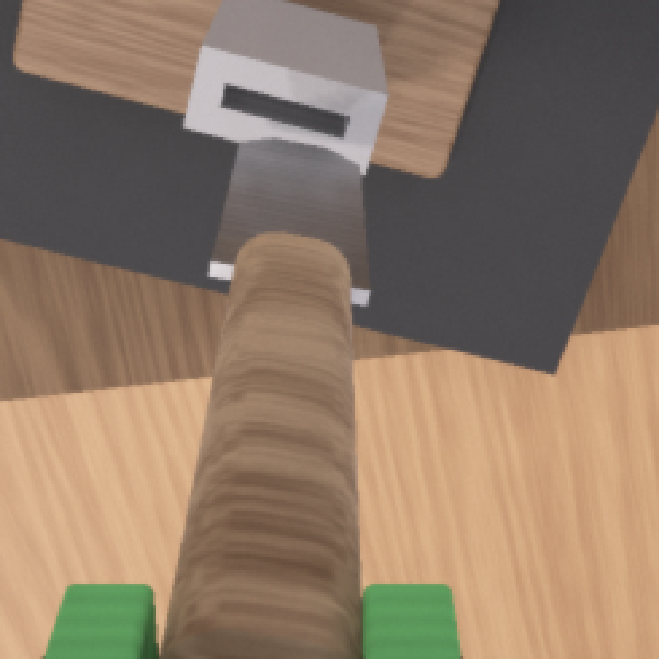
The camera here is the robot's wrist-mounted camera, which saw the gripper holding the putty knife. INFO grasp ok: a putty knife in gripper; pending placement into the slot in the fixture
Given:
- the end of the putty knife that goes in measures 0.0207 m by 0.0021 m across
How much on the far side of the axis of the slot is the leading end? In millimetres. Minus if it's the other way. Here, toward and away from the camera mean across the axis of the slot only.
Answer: 4.1
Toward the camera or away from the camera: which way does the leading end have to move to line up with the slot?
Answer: toward
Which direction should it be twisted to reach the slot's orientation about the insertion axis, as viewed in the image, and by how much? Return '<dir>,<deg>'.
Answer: clockwise,3.5
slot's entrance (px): [285, 111]
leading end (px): [300, 145]
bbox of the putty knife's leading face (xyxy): [274, 137, 326, 153]
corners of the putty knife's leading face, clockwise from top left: [275, 137], [326, 147], [325, 153], [274, 143]
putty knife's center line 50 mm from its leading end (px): [291, 252]
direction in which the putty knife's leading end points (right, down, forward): [0.00, -0.40, 0.92]
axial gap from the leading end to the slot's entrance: 5.9 mm
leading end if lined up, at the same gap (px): [284, 120]
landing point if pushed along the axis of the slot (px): [301, 135]
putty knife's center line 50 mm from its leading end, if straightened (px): [291, 252]
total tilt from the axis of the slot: 0.0°
